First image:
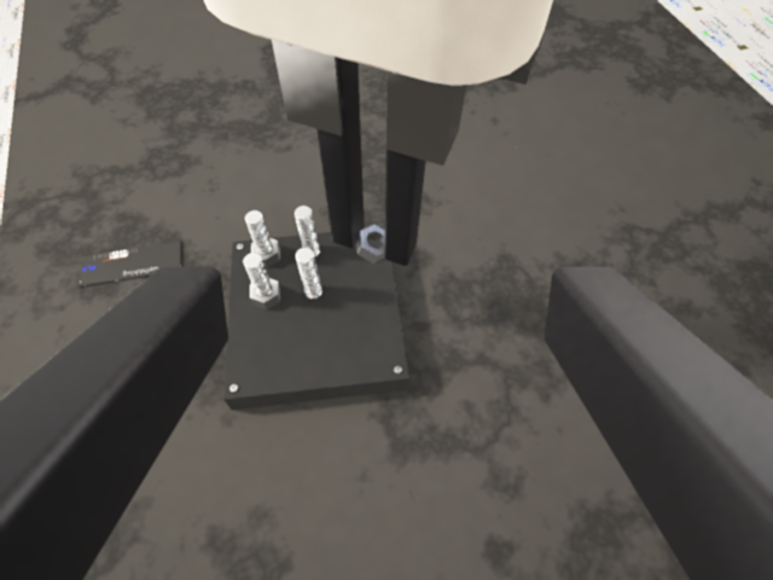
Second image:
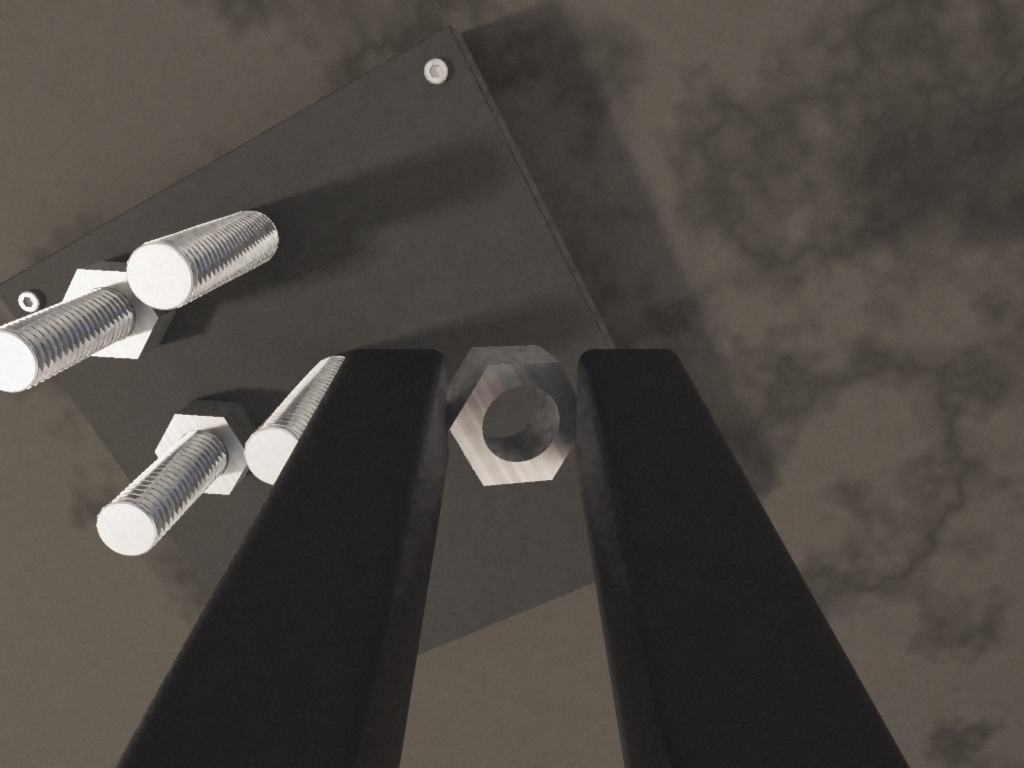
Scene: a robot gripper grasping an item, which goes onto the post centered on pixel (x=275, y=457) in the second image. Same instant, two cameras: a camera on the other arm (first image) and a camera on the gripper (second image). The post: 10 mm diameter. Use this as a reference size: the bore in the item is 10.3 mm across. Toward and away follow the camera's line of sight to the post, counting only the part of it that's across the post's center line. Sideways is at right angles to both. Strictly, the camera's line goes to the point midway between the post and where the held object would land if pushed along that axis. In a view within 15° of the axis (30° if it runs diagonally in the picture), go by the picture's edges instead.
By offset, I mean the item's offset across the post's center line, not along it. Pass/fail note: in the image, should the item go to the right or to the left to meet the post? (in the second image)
To the left

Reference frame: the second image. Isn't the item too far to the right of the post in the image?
Yes

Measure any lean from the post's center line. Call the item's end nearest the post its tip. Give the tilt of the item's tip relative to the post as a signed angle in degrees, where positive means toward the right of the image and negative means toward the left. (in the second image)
-18°

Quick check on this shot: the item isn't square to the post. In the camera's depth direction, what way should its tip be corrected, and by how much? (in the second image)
Toward the camera, 10°

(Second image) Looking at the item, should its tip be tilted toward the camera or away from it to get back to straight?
toward

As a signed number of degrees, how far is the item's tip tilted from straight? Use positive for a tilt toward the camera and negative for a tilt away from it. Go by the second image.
-10°

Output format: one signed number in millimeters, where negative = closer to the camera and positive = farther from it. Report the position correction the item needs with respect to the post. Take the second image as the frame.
27

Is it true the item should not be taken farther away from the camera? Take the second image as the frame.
No
